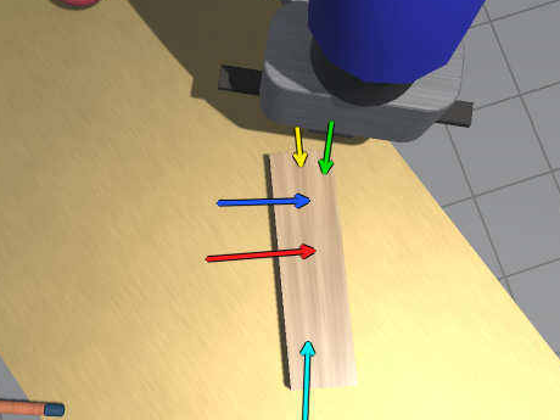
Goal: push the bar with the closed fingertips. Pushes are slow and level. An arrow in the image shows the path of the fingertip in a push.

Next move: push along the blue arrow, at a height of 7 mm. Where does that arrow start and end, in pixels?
From (219, 203) to (306, 200)

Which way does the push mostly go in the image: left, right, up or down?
right

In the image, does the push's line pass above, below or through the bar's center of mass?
Above it

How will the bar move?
It slides, and turns clockwise by about 25° (seen from above).
